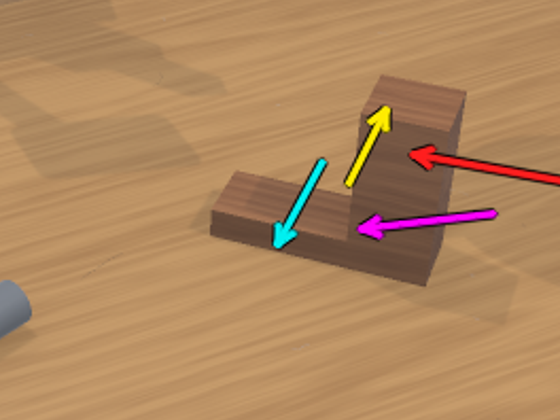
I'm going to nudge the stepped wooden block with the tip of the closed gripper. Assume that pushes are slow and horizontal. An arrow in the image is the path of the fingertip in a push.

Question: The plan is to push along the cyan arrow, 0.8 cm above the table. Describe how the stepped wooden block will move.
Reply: It slides, and turns counterclockwise by about 50° (seen from above).
